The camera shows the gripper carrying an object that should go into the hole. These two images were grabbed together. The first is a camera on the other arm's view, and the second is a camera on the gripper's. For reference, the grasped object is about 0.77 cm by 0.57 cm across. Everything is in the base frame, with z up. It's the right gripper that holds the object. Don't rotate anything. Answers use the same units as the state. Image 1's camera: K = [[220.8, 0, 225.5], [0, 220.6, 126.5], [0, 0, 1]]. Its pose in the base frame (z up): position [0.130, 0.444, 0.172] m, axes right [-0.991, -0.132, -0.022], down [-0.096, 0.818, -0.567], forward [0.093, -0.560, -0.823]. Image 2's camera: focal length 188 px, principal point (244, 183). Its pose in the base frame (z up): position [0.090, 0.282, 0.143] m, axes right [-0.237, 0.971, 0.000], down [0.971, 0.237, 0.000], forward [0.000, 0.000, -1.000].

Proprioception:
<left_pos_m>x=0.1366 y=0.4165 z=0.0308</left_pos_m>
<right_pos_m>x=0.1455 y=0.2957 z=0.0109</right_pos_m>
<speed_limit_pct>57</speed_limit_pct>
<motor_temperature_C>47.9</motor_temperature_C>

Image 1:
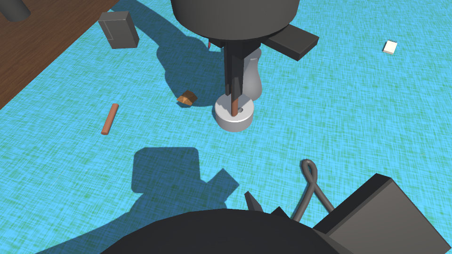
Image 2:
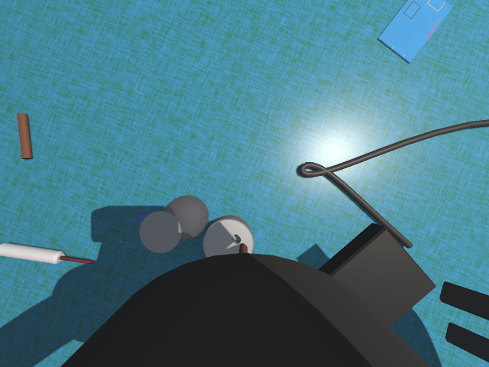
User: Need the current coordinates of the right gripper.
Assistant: x=0.1455 y=0.2957 z=0.0109
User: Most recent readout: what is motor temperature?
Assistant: 47.9 C
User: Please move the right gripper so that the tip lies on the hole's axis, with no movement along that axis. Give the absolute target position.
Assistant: x=0.1406 y=0.2880 z=0.0109
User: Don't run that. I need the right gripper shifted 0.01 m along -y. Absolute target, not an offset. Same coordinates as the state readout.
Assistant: x=0.1455 y=0.2857 z=0.0109
